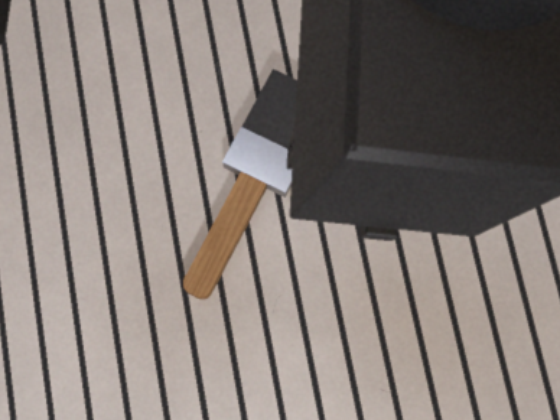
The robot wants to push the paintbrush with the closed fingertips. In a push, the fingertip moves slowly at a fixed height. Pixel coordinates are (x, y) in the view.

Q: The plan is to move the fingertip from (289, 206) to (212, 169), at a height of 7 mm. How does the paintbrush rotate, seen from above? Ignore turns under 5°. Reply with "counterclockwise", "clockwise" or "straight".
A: clockwise
